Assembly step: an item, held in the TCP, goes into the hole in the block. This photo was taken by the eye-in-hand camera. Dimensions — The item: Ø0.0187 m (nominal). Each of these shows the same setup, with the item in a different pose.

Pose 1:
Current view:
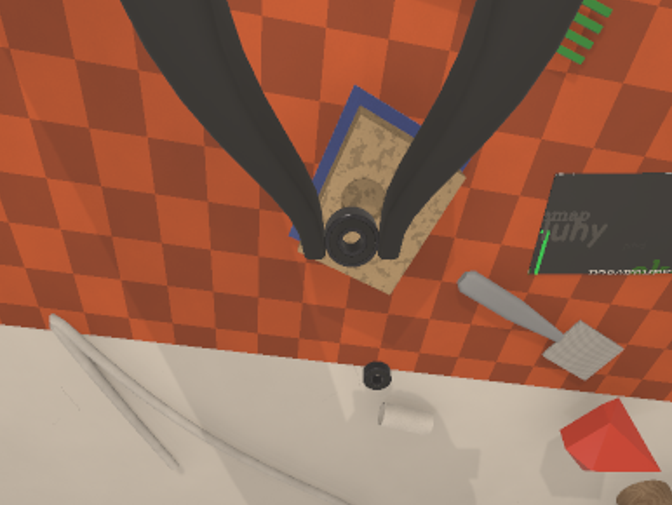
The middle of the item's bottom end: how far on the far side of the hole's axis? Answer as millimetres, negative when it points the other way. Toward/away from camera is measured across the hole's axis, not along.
-4.5
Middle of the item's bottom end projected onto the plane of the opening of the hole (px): x=351, y=192

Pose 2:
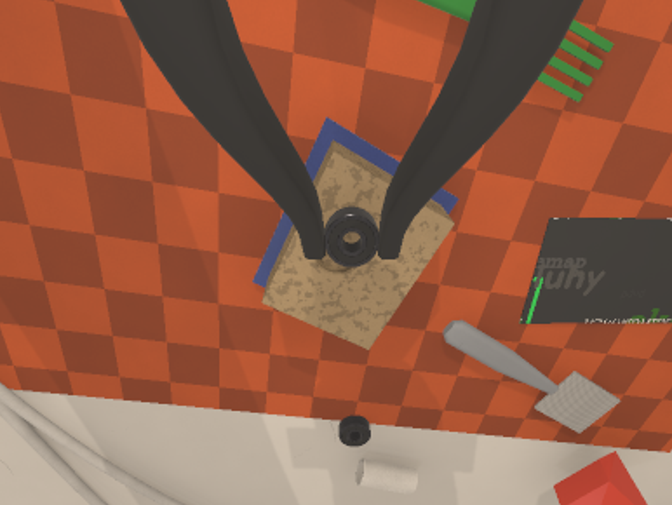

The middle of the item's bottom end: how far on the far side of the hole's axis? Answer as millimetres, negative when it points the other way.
-8.9
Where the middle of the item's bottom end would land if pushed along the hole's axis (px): x=350, y=225

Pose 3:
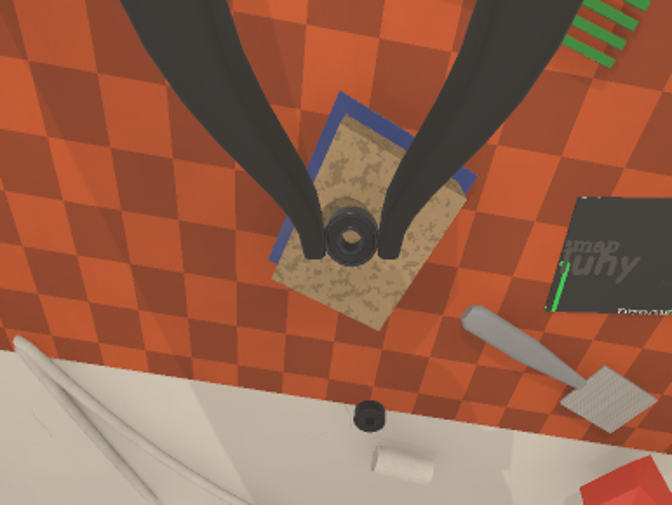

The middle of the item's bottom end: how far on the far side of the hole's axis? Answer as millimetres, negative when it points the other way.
-2.1
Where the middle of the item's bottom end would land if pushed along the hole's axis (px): x=354, y=222

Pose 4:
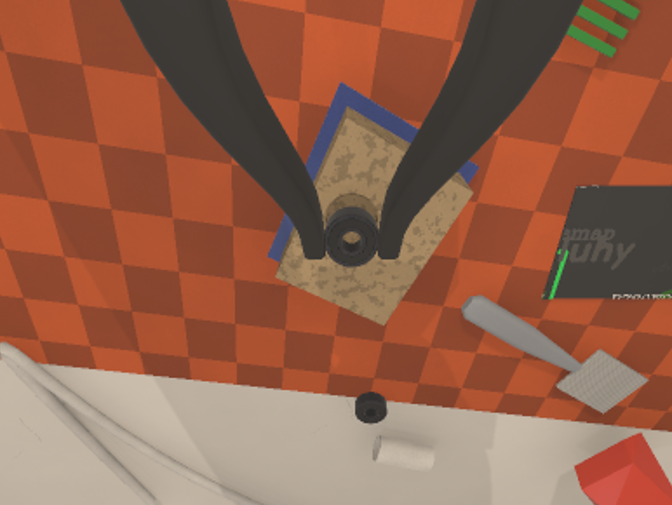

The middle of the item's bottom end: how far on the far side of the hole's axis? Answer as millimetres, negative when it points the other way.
0.0
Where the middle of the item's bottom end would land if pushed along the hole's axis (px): x=351, y=221

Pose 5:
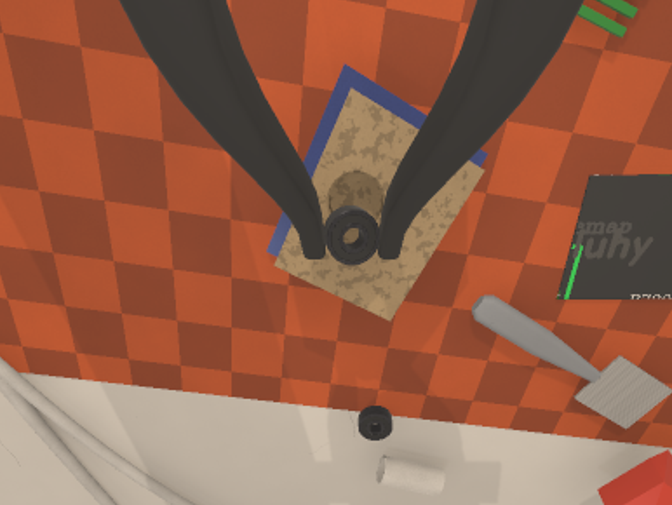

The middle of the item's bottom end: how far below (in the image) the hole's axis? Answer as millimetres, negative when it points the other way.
+9.2
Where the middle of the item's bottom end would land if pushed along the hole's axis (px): x=349, y=229

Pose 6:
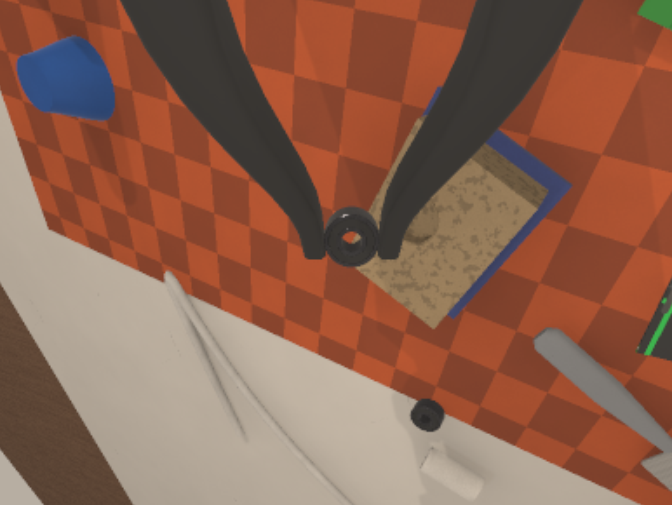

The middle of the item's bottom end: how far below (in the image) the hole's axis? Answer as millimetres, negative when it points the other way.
-1.0
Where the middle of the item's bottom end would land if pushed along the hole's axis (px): x=383, y=211

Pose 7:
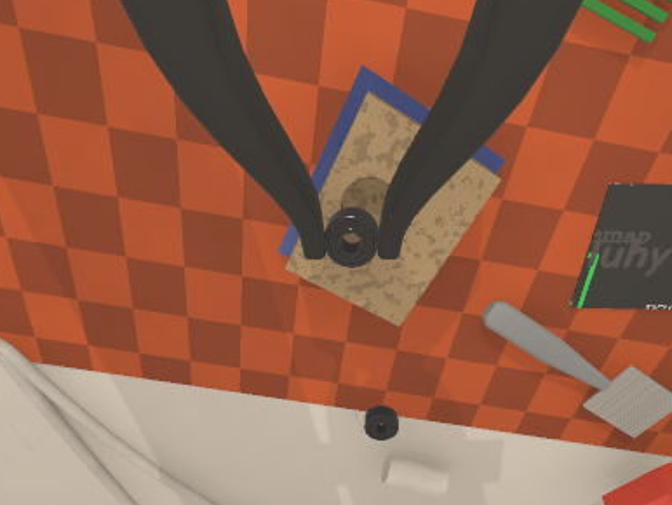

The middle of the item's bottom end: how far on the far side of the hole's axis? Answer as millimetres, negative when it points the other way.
+7.9
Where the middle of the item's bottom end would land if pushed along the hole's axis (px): x=352, y=231

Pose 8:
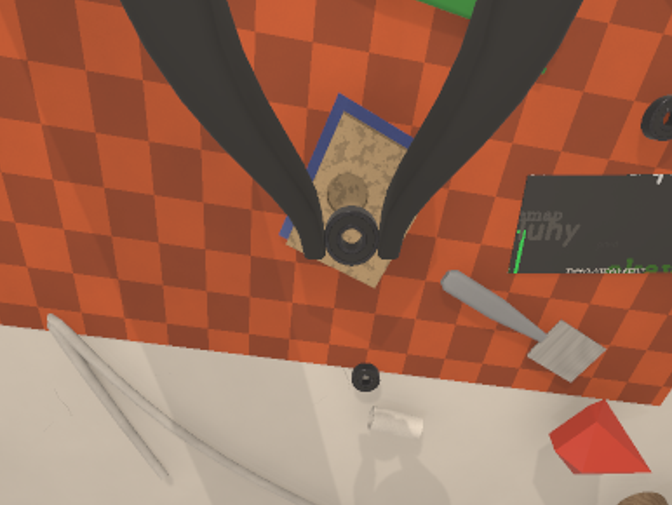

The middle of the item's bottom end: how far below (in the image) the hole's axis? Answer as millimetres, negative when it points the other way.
-0.2
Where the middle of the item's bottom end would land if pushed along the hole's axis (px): x=351, y=196
